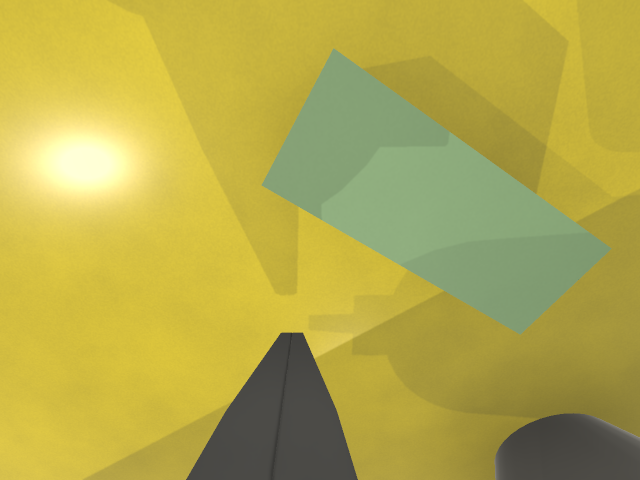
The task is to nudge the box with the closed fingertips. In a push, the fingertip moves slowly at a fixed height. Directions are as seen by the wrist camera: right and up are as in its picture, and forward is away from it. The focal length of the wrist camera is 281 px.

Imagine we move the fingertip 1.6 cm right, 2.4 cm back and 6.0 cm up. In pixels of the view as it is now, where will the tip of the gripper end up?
(343, 139)

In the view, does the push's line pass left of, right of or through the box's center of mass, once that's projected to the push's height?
Left of it

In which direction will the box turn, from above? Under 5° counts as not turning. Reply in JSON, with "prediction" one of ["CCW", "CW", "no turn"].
{"prediction": "CW"}

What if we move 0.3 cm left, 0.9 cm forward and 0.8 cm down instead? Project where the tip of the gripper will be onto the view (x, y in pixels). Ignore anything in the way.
(286, 350)

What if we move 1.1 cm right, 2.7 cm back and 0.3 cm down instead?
(327, 389)

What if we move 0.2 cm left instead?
(287, 338)
